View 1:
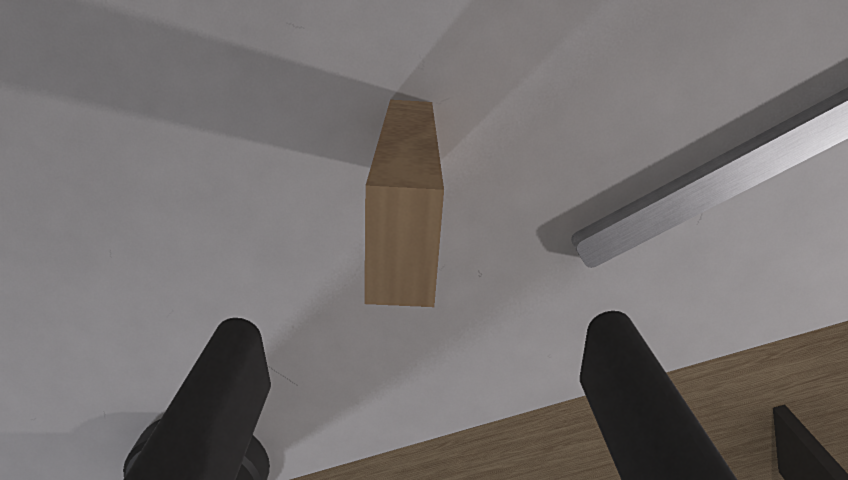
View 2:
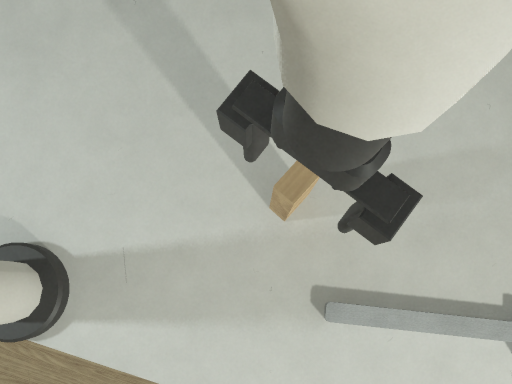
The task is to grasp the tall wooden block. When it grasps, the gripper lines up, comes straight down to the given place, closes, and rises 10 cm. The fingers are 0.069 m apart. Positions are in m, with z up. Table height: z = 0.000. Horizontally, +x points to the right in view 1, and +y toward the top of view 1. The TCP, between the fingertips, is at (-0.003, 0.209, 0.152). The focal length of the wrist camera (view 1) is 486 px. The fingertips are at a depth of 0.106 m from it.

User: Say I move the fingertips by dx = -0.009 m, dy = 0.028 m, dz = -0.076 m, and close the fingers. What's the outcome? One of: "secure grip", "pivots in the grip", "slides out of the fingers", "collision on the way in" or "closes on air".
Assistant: secure grip
